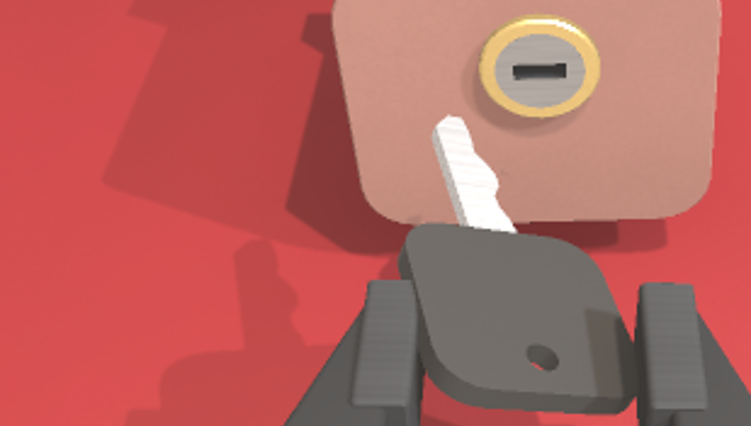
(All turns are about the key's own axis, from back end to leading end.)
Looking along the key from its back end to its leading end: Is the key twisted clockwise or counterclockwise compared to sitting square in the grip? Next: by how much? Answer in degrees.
clockwise, 23 deg
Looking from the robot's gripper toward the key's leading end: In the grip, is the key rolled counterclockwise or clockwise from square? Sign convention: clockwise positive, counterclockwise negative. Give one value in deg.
+23
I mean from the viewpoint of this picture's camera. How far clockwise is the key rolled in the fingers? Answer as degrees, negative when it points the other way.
+23
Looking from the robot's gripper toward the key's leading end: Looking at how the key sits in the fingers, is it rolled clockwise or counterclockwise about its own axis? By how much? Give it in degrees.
clockwise, 23 deg
